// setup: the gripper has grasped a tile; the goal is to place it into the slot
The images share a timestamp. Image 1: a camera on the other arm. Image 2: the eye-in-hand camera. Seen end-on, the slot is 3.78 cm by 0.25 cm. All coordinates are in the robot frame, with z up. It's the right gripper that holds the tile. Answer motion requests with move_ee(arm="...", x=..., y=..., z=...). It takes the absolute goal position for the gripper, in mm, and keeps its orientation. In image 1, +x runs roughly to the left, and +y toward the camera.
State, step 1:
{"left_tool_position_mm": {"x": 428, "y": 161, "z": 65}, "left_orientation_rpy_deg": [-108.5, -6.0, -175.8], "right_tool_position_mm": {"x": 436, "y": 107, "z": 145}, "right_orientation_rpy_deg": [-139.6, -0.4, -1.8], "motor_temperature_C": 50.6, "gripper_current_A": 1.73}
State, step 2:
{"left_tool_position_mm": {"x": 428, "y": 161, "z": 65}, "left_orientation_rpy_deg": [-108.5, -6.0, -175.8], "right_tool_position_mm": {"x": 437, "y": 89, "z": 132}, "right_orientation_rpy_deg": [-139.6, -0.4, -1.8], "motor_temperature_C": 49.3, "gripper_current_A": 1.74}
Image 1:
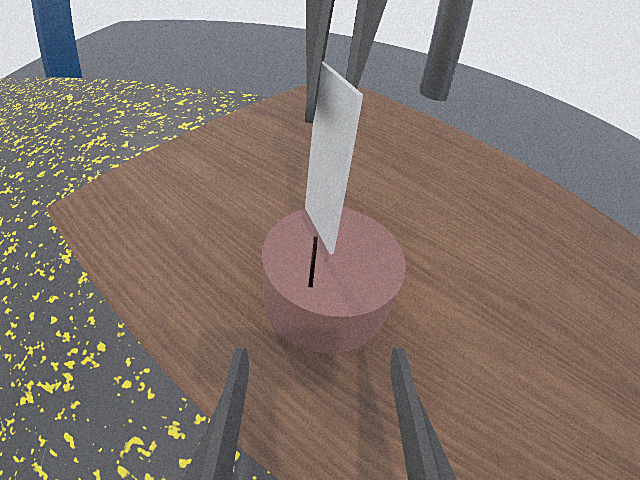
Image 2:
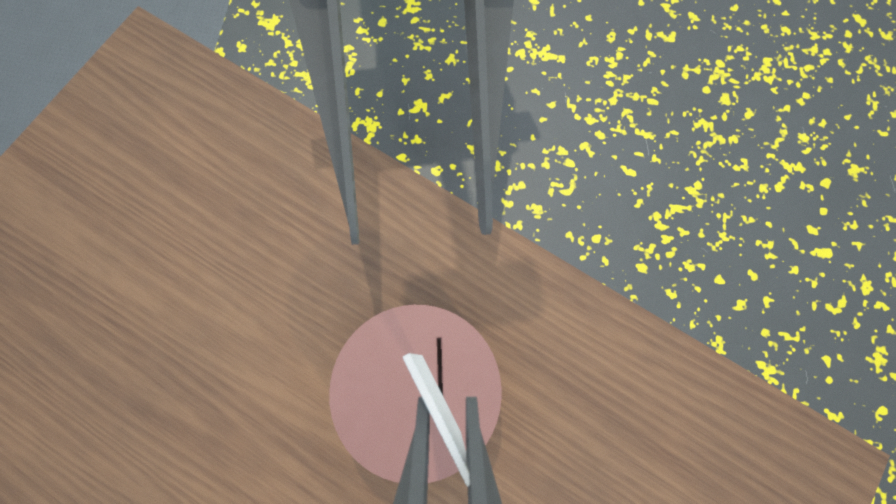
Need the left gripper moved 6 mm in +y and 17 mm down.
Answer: move_ee(arm="left", x=428, y=167, z=48)
